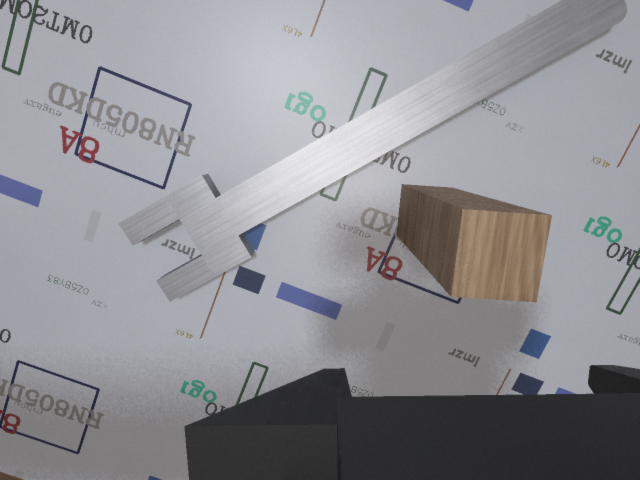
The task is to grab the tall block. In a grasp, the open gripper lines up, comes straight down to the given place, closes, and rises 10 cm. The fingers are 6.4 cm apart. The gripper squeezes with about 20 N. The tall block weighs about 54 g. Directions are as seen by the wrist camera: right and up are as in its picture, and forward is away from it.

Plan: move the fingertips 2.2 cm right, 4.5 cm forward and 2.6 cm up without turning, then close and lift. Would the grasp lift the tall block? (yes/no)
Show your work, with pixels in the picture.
Open fingertips: (398, 267) and (572, 265)
Their height above the table: 9.1 cm
Way in: clear.
The fingers overlap it by 1.7 cm from their tips.
Width at the pads: 2.9 cm
Once gripped, the pads press on it head-on.
Weight: about 54 g
Center of mass: (451, 228), 0.8 cm horizontally from the middle of where it's gripped
The pads can hold that.
Answer: yes
